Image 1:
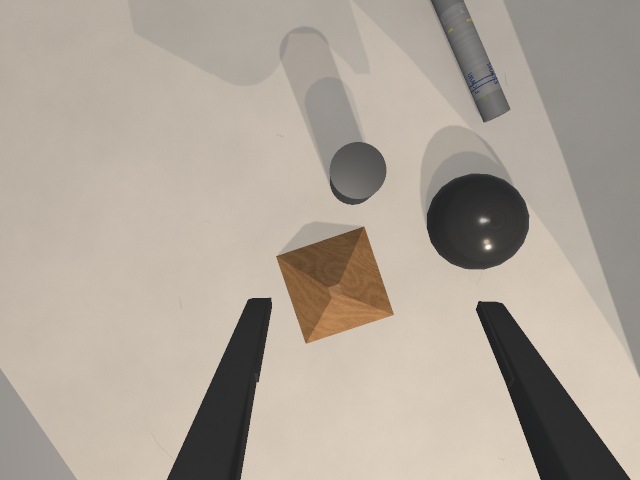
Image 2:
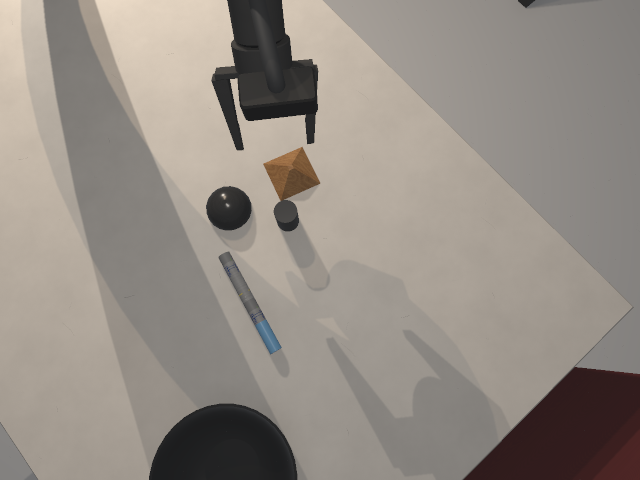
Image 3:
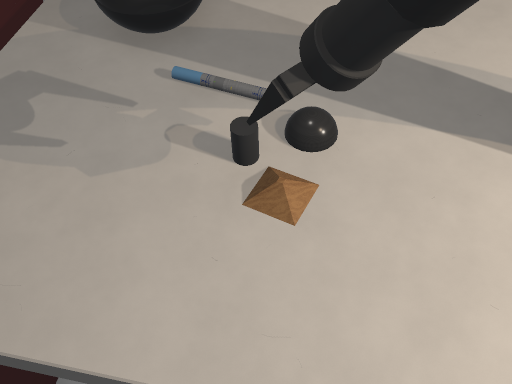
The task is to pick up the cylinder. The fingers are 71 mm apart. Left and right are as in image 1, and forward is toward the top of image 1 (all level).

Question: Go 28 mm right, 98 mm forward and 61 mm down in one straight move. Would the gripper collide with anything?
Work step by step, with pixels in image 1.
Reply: Path of the gripper's tip: (373, 303) to (416, 84)
Height above the table: 112 mm to 51 mm
Nothing is in the way.
Answer: No
